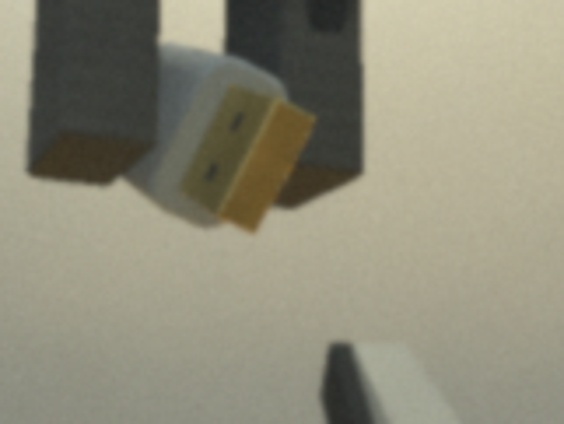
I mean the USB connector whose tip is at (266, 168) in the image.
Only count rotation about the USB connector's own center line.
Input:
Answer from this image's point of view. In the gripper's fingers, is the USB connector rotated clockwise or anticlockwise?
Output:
clockwise
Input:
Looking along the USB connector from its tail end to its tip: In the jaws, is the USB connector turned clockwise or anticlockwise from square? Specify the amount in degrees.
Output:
anticlockwise, 17 degrees
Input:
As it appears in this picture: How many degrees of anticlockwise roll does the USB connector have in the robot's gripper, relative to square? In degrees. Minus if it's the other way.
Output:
-17
